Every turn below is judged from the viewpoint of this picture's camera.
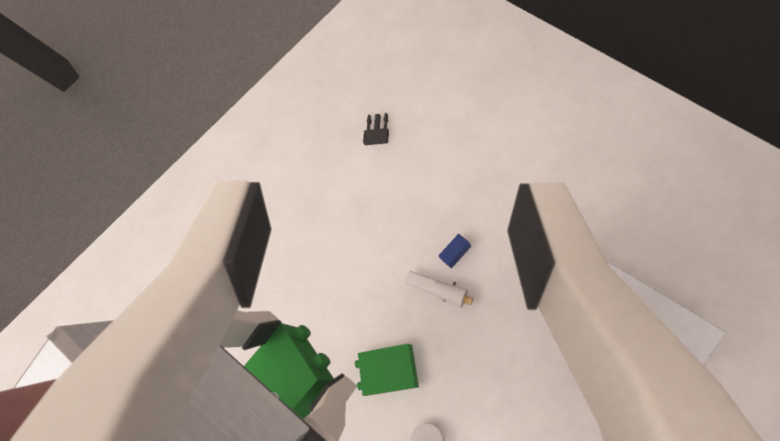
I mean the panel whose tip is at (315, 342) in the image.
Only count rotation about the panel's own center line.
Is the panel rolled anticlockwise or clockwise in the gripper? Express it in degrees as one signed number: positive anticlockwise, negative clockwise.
-24
